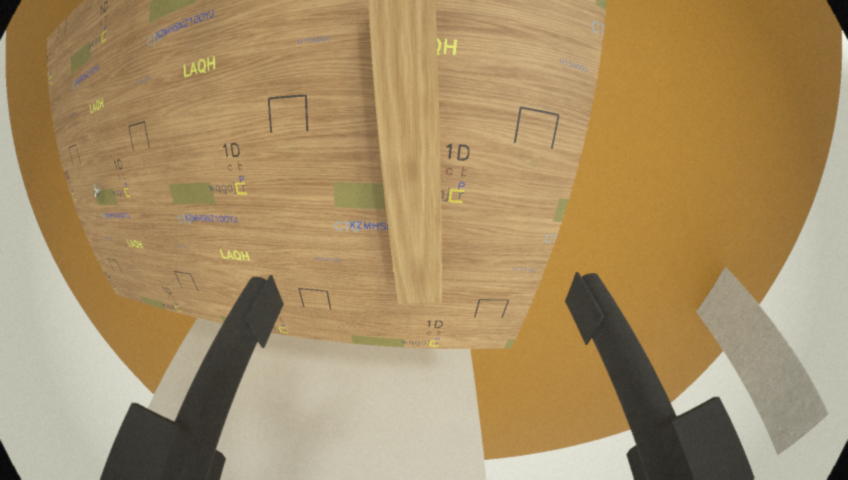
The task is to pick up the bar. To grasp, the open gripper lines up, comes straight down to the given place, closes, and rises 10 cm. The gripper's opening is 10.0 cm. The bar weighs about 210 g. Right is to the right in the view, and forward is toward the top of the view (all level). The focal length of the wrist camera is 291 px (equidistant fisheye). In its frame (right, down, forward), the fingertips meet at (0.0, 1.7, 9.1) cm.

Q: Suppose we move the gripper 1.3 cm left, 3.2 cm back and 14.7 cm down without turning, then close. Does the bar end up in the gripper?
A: Yes.

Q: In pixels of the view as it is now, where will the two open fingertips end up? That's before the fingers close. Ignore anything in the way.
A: (346, 195) and (469, 193)

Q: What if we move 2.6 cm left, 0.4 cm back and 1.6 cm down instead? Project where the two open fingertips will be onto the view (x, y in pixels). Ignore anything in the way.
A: (243, 268) and (488, 269)

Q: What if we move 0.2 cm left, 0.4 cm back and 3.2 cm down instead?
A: (304, 246) and (535, 244)

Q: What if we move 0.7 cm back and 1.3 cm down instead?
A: (295, 280) and (552, 277)

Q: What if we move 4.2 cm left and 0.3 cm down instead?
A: (197, 279) and (449, 285)
